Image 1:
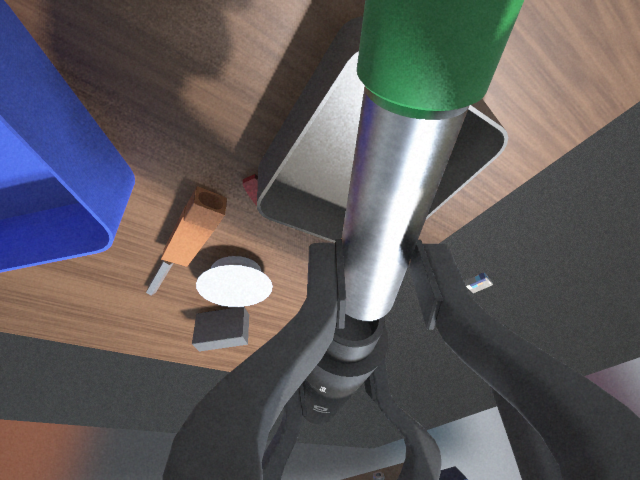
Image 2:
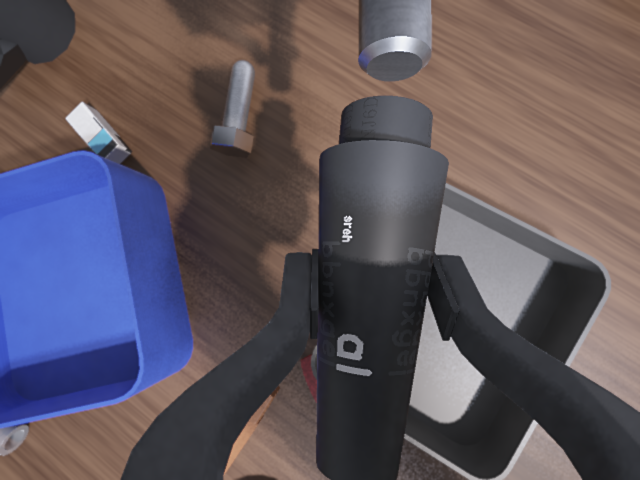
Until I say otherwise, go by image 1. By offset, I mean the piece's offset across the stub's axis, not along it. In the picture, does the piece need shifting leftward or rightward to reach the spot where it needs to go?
It needs shifting rightward.
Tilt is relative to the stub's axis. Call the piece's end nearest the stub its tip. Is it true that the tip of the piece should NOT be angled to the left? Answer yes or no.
no
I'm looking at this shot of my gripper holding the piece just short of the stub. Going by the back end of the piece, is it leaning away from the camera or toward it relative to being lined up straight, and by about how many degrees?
Toward the camera, 2°
